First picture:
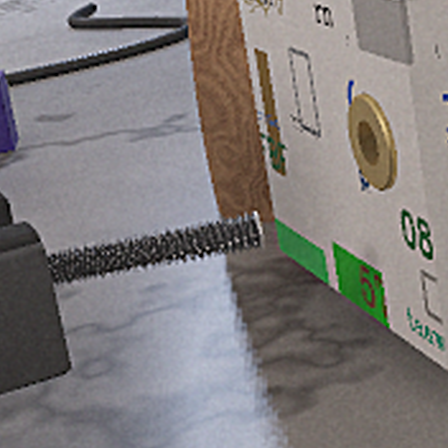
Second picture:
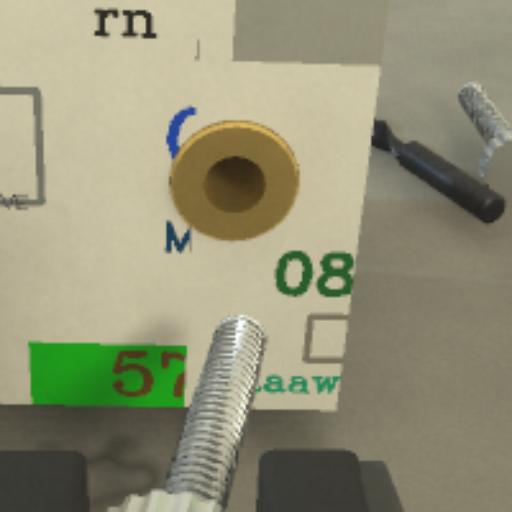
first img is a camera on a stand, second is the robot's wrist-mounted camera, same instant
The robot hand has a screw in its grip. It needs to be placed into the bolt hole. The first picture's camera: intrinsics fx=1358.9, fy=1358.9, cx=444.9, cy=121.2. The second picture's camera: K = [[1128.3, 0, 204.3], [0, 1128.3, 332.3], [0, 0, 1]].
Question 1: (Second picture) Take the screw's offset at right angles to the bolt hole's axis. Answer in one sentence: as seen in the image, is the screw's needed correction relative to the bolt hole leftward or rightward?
Its needed correction is rightward.
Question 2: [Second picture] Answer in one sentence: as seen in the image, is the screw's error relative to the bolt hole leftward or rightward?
Its error is leftward.
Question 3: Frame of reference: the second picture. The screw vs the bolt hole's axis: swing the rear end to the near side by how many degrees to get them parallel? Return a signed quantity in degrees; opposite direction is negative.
-3
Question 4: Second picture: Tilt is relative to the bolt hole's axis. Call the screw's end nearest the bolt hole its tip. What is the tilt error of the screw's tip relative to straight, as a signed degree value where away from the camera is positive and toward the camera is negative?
+3°
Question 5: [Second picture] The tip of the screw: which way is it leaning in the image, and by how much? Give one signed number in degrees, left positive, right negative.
-11°
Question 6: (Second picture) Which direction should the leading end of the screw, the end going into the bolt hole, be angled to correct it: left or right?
left
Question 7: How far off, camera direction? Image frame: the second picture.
8.7 mm too far from the camera.
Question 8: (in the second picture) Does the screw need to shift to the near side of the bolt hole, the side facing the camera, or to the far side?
near
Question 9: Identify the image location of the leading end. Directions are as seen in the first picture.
(260, 229)
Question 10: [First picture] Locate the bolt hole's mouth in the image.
(368, 143)
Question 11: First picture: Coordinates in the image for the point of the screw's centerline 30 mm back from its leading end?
(58, 268)
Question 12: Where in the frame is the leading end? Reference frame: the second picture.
(241, 336)
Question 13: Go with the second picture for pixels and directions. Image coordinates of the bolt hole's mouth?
(234, 185)
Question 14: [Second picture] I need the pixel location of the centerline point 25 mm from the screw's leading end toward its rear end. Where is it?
(200, 476)
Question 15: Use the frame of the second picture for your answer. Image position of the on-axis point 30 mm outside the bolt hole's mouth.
(248, 317)
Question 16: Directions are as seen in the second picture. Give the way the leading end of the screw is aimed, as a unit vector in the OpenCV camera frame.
[0.18, -0.50, 0.85]
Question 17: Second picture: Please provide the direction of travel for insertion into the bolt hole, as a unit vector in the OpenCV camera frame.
[-0.02, -0.54, 0.84]
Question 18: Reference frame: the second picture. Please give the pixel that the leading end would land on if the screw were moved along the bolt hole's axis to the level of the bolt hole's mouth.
(233, 249)
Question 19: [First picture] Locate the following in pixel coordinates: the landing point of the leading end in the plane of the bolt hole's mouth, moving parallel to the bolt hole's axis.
(376, 196)
